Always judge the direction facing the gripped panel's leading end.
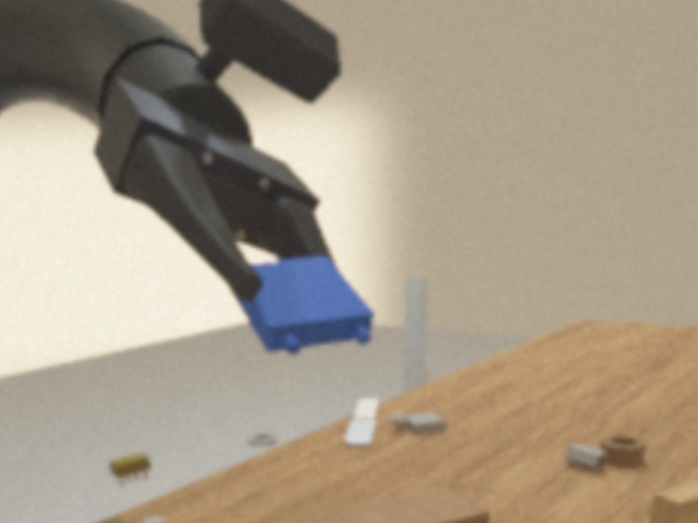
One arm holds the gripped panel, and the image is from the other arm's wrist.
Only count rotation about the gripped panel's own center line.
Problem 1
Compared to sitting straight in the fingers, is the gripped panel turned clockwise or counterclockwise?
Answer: counterclockwise
